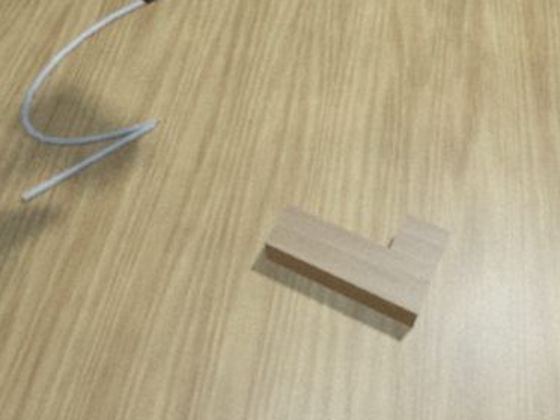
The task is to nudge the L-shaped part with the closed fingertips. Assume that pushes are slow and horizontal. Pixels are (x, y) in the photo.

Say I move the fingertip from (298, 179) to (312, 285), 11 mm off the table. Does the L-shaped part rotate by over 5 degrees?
Yes.

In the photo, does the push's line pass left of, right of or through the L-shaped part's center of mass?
Left of it

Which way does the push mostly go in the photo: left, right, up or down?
down
